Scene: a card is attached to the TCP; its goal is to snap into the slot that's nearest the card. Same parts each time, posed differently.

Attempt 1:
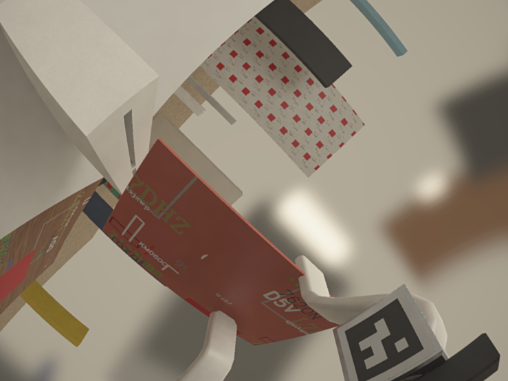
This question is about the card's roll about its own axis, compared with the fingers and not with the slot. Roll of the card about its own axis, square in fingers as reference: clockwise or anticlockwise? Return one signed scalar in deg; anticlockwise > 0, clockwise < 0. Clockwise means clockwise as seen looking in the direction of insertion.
+16

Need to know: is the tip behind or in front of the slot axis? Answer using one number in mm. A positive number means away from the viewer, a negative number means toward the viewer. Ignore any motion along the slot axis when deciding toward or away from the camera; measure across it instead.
-0.8

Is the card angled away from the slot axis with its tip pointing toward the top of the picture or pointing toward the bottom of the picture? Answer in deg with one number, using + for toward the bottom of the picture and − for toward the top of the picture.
0

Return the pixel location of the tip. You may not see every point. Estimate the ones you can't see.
(122, 194)

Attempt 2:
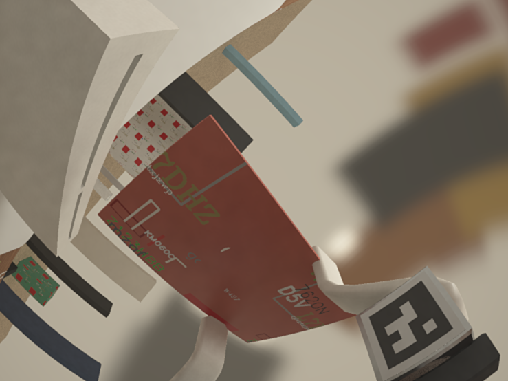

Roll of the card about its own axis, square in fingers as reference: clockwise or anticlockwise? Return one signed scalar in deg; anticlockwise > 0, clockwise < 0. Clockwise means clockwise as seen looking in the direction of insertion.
+10

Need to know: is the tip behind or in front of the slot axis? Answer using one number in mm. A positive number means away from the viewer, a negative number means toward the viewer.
+3.2

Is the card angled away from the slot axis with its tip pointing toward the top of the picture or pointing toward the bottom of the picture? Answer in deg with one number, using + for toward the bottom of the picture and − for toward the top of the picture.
-5

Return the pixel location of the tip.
(138, 174)

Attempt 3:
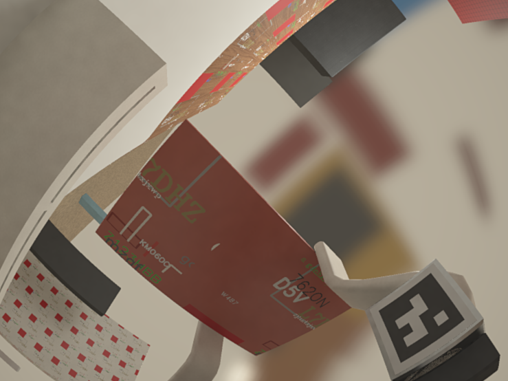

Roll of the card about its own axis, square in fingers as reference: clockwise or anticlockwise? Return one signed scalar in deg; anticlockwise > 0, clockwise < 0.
0

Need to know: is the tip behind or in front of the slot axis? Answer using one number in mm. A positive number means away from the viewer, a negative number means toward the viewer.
-7.3

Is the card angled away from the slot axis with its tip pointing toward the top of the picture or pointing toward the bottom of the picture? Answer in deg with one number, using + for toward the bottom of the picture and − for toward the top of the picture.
-1

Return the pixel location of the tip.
(130, 183)

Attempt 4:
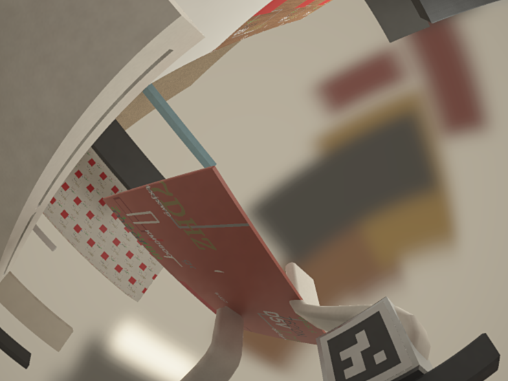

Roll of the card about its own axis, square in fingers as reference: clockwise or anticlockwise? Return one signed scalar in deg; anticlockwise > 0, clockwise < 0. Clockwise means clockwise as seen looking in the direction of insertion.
+31

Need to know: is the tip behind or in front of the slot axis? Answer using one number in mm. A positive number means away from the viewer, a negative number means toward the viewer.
+7.0

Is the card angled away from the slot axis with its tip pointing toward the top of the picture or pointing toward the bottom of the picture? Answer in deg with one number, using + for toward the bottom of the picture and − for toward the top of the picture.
-4

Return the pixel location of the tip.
(138, 187)

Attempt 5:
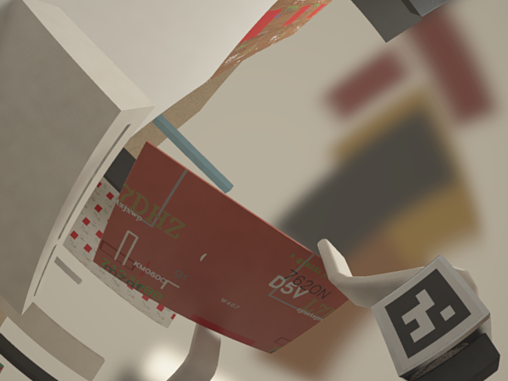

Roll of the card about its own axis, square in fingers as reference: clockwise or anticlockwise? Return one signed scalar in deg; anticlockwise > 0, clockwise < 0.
0

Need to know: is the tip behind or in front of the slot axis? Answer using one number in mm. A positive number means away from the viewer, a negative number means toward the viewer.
+2.4

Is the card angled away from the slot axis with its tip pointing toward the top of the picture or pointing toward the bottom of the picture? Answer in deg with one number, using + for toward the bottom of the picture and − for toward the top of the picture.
+8

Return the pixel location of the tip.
(112, 211)
